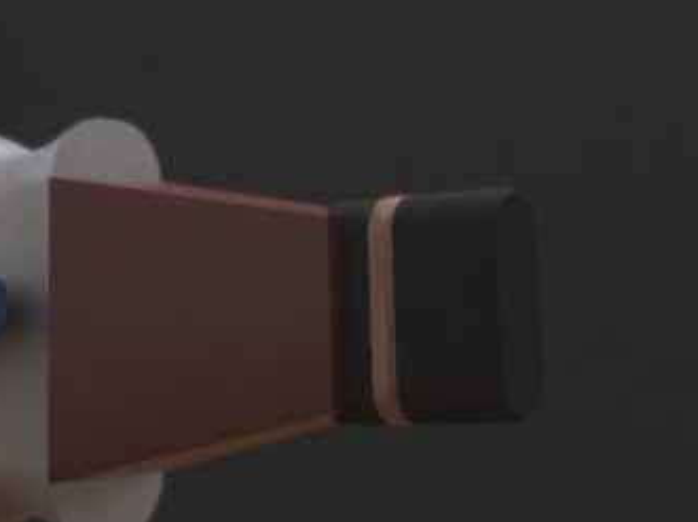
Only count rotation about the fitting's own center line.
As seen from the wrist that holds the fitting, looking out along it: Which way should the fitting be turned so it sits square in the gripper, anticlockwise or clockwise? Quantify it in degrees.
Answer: 5° anticlockwise

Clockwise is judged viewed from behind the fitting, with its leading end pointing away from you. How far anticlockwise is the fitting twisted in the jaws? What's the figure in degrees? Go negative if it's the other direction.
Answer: -5
